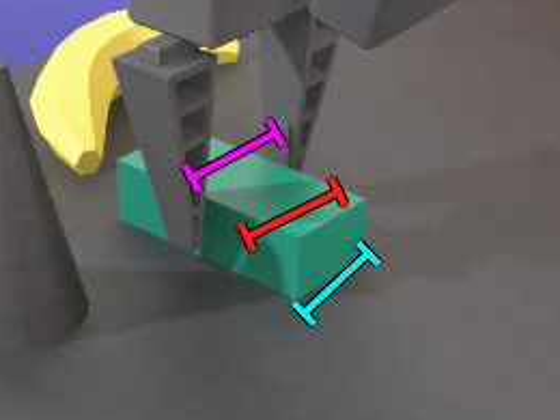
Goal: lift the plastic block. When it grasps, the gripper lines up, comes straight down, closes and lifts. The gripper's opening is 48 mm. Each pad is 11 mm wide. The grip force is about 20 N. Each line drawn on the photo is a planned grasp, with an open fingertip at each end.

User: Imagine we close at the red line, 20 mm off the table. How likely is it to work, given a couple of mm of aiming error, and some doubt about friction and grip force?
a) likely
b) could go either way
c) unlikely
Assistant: a
